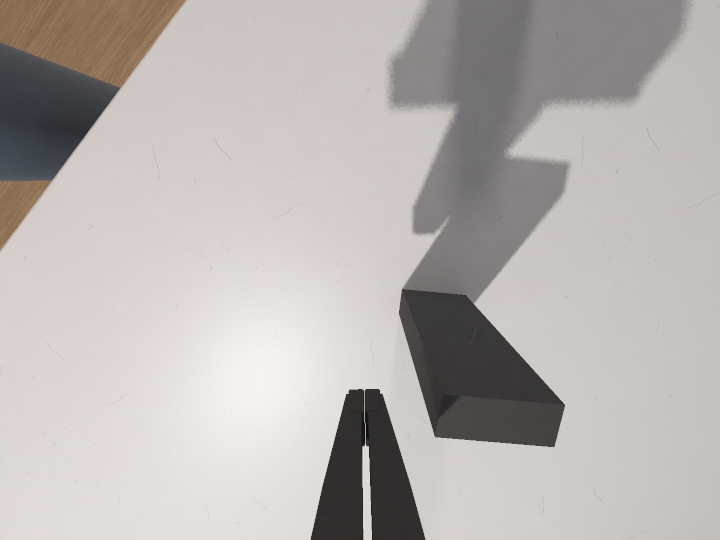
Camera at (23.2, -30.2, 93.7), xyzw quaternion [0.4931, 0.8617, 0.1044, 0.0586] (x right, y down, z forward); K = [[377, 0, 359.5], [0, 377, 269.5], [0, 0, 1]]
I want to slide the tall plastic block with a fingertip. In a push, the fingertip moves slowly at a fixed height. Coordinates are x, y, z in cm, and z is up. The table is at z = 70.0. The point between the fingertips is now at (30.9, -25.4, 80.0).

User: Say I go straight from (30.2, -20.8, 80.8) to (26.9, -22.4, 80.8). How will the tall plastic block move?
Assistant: It starts to tip over.
